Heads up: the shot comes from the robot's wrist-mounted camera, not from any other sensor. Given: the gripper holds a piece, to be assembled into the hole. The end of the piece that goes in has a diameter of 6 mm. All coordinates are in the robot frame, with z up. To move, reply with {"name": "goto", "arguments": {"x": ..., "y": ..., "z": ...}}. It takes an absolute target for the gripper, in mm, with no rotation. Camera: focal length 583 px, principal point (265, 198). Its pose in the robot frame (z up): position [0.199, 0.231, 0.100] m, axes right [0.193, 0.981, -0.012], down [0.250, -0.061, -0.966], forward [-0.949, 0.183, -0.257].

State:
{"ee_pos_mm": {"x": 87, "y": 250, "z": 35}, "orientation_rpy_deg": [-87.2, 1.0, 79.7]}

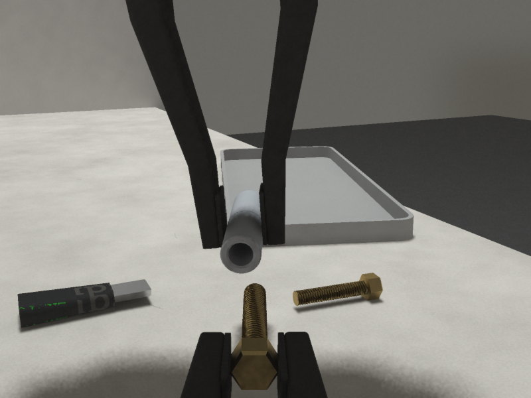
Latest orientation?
[-87.2, 1.0, 79.7]
